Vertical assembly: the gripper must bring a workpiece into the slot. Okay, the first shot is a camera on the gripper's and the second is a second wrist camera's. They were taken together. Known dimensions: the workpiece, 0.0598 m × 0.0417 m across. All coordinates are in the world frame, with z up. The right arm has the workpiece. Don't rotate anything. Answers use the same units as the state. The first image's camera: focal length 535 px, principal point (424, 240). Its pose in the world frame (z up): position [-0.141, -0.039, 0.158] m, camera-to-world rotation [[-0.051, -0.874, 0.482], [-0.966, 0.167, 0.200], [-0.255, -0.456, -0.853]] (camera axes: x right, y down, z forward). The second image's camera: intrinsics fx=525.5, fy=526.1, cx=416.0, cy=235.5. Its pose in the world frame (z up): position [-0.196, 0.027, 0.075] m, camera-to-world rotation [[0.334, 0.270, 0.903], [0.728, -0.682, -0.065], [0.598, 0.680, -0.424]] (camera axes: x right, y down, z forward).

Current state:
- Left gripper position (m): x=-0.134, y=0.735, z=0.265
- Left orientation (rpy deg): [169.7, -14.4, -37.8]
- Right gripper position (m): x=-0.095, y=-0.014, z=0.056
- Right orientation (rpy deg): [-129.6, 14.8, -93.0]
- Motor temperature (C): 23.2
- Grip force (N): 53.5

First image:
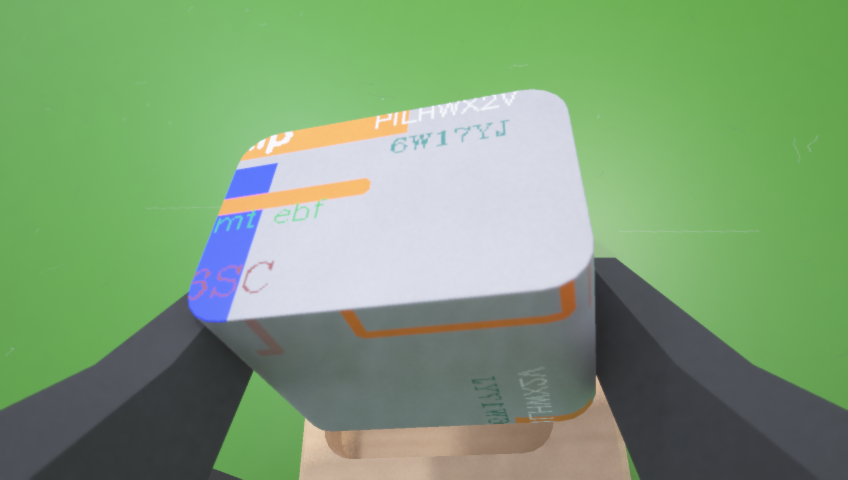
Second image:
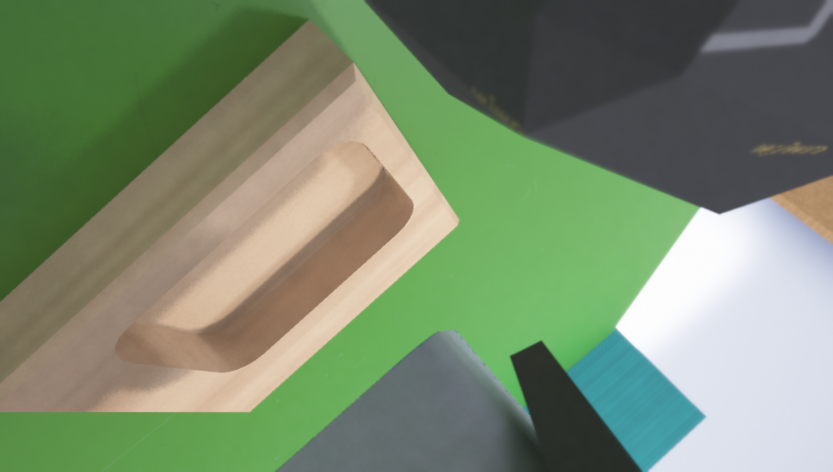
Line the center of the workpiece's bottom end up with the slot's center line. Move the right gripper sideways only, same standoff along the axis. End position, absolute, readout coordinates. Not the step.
x=-0.094, y=-0.003, z=0.056
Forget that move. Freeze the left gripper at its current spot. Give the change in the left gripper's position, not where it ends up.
x=0.000, y=0.000, z=0.000
